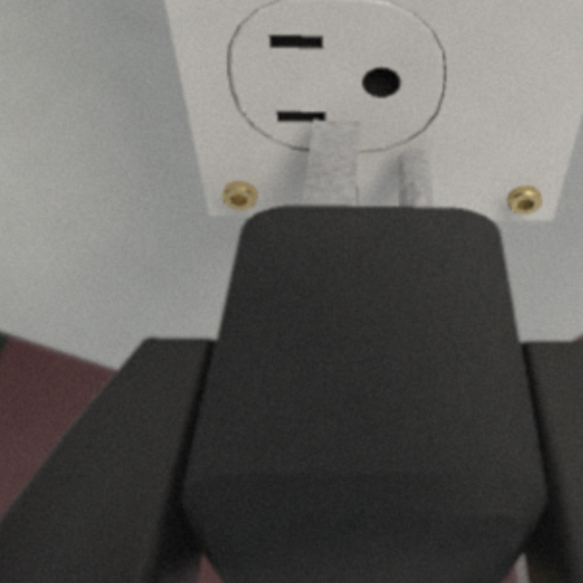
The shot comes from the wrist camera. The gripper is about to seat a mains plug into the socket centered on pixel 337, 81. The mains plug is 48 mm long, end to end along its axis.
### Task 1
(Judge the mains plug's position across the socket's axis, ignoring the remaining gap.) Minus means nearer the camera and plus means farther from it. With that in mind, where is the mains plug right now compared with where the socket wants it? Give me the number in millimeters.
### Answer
+12 mm

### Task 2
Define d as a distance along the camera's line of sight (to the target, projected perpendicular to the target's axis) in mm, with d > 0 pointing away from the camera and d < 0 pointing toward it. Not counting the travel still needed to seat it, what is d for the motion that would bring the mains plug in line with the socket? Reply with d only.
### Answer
-12

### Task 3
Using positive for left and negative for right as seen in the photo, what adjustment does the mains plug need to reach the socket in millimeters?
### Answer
+6 mm
